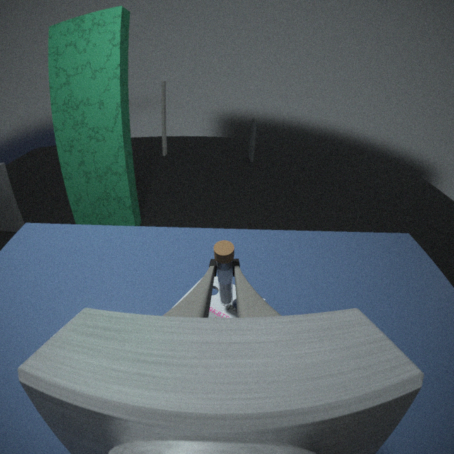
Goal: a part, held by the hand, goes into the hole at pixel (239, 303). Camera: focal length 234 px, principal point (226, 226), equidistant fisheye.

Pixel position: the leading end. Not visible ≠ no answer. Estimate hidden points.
(226, 300)
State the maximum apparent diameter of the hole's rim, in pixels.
13 px
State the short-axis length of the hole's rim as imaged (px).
10 px
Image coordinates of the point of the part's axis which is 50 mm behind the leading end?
(224, 271)
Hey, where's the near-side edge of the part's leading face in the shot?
(225, 305)
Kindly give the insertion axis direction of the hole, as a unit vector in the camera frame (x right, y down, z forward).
[-0.06, 0.83, 0.56]
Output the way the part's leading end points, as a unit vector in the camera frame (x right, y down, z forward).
[0.02, 0.74, 0.67]
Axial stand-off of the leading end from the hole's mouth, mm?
11.7 mm
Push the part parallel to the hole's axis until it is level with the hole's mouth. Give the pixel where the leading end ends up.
(225, 307)
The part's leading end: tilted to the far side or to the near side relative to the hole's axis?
far side
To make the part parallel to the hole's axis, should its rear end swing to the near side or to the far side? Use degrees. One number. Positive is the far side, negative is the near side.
8.3
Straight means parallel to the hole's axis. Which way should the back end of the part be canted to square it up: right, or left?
It should be canted right.
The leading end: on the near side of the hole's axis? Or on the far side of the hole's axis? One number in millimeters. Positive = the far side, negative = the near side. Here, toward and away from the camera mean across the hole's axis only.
-6.9
